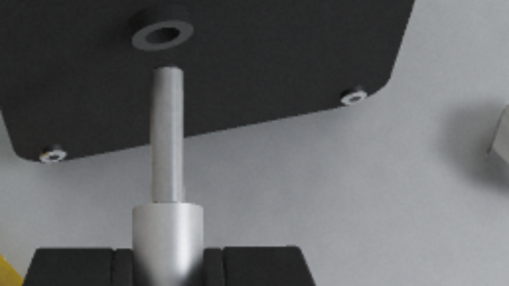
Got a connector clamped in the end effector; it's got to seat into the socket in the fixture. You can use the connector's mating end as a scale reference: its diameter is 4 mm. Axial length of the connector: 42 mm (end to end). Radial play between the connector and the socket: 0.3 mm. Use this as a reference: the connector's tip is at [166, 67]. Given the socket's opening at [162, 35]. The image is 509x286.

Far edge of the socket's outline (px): [164, 42]
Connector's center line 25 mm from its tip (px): [168, 266]
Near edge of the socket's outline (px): [160, 27]
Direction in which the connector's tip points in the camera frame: [-0.01, -0.97, 0.23]
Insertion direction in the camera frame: [-0.20, -0.91, 0.35]
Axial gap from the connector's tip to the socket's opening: 4.1 mm
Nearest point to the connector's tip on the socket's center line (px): [169, 64]
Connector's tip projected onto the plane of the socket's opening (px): [160, 38]
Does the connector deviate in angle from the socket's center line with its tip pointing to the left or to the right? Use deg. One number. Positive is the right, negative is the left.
11.6
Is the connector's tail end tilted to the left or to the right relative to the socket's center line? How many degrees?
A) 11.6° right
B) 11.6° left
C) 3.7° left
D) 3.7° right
B
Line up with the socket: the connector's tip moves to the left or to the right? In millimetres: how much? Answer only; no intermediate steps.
Right, 0.4 mm
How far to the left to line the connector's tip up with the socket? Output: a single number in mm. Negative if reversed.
-0.4
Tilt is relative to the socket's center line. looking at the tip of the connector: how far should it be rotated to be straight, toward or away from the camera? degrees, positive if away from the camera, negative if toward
+6.7°
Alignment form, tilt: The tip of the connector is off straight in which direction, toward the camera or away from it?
The tip is off straight by 6.7° toward the camera.
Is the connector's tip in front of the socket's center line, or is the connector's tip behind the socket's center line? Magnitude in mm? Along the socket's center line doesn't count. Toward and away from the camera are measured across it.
Behind, 0.6 mm
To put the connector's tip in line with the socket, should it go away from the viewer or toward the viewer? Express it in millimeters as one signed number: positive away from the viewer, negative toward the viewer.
-0.6
